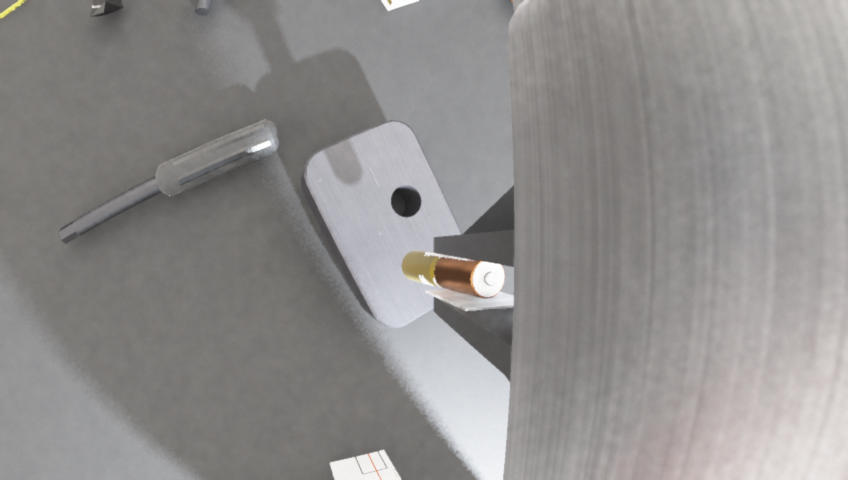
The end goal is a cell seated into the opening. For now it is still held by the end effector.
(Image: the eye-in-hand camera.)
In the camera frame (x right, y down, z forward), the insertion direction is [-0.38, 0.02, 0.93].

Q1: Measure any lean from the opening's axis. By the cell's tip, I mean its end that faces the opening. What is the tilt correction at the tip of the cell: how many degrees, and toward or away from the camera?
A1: 5° away from the camera
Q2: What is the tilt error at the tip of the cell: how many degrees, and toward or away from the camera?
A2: 5° toward the camera
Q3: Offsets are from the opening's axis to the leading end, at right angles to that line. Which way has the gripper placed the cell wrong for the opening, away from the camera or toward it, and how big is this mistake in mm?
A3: Toward the camera, 5.9 mm.
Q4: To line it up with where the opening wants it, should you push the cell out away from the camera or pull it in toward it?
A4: Push out
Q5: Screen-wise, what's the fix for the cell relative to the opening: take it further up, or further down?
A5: Take it further up on the screen.
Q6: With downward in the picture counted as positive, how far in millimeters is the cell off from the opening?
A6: +24.4 mm
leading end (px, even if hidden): (415, 265)
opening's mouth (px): (406, 201)
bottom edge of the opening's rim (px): (407, 217)
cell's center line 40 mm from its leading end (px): (480, 276)
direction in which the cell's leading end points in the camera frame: [-0.46, 0.00, 0.89]
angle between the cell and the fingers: 10°
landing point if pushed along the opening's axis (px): (396, 262)
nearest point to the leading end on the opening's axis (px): (426, 195)
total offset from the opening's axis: 25.1 mm
